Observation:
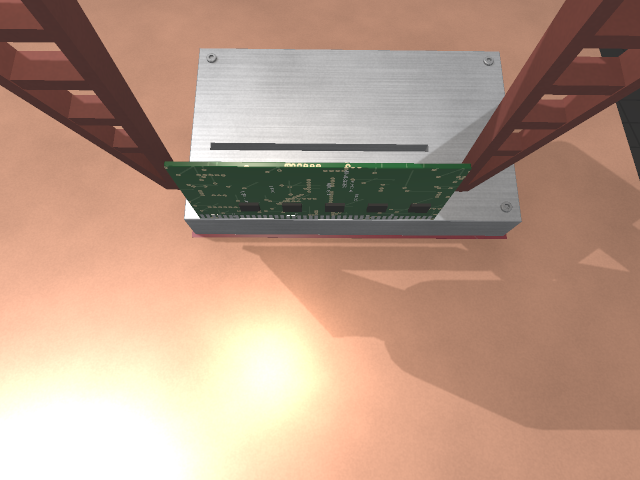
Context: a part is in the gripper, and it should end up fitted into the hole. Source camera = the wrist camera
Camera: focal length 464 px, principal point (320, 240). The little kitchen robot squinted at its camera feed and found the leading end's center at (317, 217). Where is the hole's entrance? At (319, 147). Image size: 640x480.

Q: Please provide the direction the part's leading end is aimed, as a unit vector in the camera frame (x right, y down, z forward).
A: [-0.01, 0.29, 0.96]
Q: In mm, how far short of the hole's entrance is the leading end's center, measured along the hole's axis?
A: 6.1 mm
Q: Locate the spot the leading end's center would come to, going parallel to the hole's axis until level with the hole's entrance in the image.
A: (317, 222)
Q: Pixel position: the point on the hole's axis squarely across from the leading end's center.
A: (319, 139)
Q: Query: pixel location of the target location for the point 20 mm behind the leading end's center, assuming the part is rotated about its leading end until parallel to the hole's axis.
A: (317, 195)
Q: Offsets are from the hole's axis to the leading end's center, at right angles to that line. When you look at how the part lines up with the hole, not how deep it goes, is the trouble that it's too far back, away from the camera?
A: No
